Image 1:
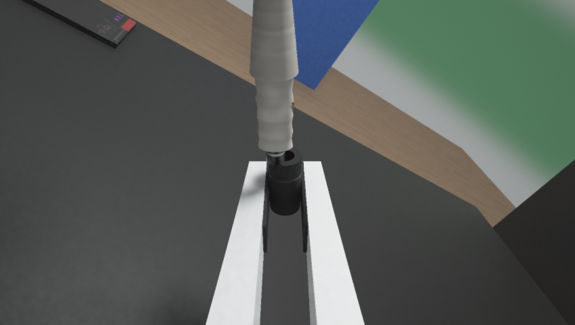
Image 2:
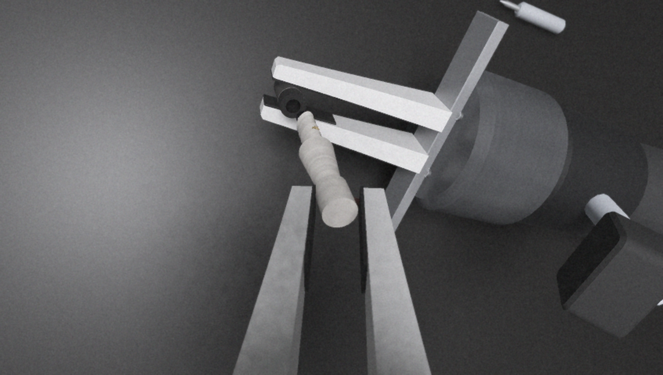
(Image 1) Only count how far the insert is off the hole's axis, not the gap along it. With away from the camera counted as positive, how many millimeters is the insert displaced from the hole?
-5 mm

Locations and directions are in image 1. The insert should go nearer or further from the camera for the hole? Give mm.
Further, 5 mm.

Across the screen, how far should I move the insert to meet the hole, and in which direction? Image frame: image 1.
3 mm to the right
